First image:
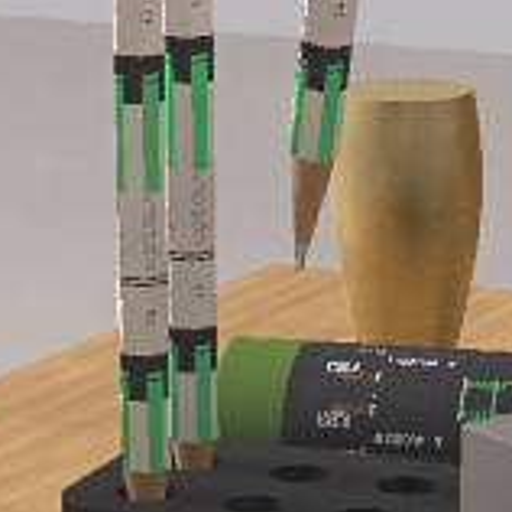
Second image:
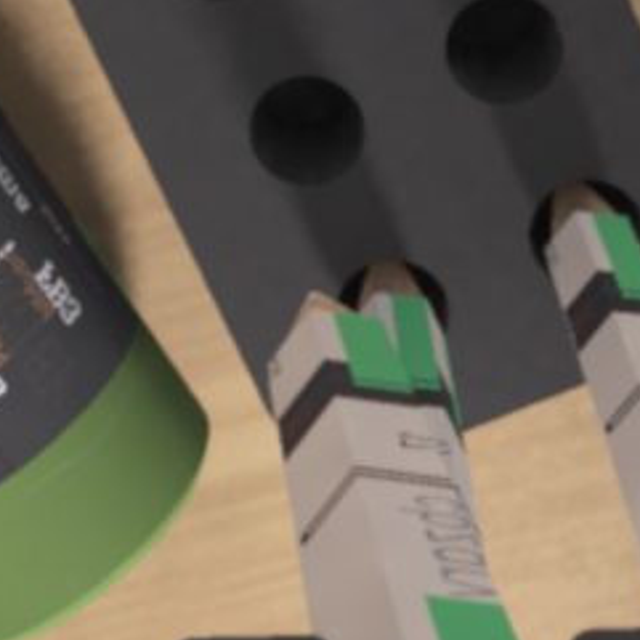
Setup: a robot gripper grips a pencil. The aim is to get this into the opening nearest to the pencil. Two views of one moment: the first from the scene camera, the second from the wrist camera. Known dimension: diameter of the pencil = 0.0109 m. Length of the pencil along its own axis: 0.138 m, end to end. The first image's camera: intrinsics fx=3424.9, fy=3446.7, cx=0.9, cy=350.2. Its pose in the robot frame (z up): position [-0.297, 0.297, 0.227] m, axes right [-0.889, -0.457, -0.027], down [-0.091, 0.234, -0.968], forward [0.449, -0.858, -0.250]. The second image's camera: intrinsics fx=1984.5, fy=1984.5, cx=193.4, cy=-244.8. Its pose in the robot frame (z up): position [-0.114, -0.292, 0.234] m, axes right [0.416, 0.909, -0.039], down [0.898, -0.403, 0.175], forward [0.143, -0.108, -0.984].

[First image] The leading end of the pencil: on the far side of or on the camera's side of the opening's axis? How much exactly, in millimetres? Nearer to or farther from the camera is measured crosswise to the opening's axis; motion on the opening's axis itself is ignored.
camera's side, 0.3 mm
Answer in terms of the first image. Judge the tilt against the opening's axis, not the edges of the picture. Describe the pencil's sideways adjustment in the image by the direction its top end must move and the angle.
Left, 6.6°
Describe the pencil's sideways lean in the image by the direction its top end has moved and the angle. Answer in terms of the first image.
Right, 6.6°
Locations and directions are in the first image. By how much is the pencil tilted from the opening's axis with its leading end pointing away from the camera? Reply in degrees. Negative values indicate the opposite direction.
11.0
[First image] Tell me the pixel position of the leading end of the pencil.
(299, 270)
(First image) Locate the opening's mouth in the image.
(298, 473)
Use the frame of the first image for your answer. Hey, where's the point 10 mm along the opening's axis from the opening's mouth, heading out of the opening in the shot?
(298, 425)
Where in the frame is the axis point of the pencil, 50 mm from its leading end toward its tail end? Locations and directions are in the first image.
(327, 34)
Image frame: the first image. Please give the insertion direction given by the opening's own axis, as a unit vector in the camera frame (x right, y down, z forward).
[0.03, 0.97, 0.25]
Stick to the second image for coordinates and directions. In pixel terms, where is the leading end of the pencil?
(314, 297)
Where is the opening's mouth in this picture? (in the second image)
(307, 131)
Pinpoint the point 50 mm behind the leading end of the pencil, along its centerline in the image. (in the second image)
(369, 480)
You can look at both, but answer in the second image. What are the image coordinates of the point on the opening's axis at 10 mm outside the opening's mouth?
(308, 165)
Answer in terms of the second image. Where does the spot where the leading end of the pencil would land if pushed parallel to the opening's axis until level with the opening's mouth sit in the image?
(306, 126)
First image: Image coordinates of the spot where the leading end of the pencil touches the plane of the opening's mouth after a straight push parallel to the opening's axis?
(300, 473)
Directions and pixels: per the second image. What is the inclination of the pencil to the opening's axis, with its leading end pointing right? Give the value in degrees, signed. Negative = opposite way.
-3.3
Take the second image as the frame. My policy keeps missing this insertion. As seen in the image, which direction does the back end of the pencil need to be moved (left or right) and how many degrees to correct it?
Left, 3.3 degrees
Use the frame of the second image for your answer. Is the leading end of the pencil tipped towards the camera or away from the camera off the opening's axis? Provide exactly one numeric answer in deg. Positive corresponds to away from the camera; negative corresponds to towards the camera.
12.4
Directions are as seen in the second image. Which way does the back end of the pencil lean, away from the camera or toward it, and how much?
Toward the camera, 12.4 degrees.
